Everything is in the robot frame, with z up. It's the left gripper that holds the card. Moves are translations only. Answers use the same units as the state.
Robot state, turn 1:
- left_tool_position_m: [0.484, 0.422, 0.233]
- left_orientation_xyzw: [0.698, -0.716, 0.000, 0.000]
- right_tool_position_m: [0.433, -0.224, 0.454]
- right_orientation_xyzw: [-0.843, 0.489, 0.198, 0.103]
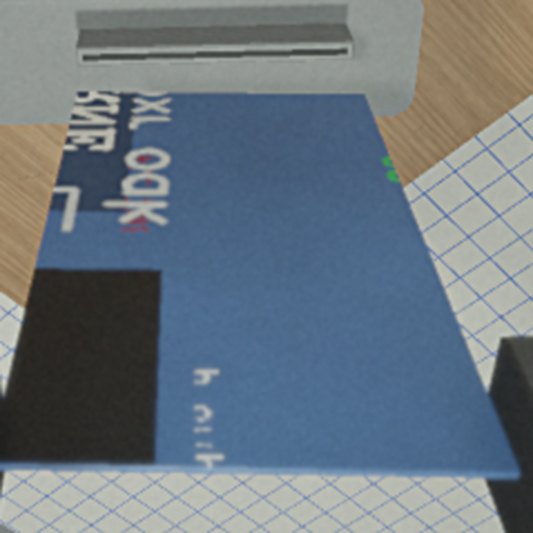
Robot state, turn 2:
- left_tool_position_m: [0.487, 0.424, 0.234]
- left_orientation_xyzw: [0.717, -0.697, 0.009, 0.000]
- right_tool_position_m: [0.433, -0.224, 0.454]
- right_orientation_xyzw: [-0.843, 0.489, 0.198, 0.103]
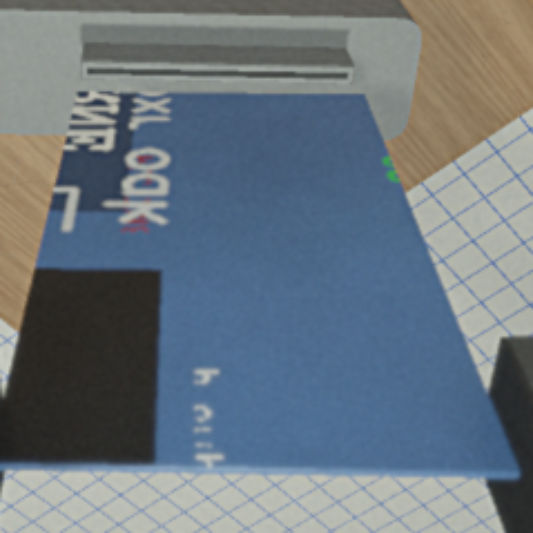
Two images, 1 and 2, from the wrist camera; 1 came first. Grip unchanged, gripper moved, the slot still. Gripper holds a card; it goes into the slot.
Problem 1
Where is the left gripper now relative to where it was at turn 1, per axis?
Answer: [0.003, 0.002, 0.001]
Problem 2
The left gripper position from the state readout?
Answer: [0.487, 0.424, 0.234]
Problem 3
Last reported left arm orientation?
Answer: [0.717, -0.697, 0.009, 0.000]
